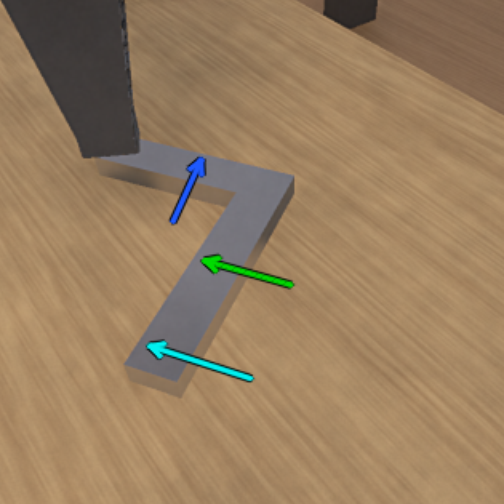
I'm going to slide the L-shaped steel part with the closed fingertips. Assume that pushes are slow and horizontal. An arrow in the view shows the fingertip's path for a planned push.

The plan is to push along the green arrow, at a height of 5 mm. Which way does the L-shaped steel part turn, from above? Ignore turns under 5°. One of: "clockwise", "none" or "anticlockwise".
clockwise
